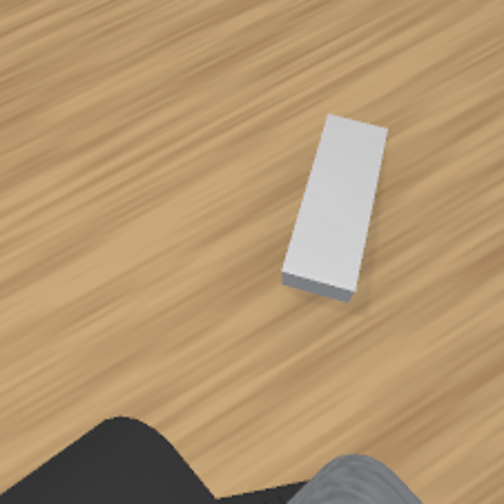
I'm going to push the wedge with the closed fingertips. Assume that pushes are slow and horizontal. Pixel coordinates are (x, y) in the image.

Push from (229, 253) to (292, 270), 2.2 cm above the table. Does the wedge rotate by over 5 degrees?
Yes

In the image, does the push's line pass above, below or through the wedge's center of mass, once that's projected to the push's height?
Below it

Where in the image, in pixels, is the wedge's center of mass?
(332, 221)
